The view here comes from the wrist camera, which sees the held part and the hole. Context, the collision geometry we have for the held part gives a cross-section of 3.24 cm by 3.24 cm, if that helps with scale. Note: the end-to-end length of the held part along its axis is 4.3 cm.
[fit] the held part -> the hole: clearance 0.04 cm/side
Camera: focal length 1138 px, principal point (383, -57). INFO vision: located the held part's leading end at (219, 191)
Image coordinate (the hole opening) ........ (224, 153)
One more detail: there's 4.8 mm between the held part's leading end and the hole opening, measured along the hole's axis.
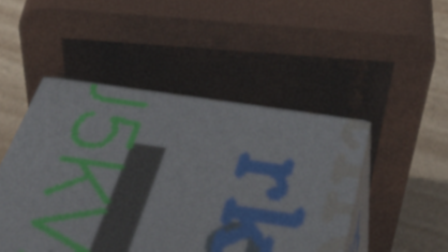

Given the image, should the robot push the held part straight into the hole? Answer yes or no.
No. Tilt the held part's back end 10 degrees right and 3 degrees closer to the camera, pivoting on its leading end. Turn it 6 degrees clockwise, as seen from its back end. Then guide it straight in.
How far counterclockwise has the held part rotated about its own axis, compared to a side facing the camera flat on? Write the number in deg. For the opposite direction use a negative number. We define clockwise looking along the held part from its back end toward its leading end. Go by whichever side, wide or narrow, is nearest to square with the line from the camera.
14
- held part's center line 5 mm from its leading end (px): (207, 231)
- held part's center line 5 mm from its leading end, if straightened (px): (215, 231)
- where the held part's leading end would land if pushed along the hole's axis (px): (223, 155)
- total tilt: 10 degrees
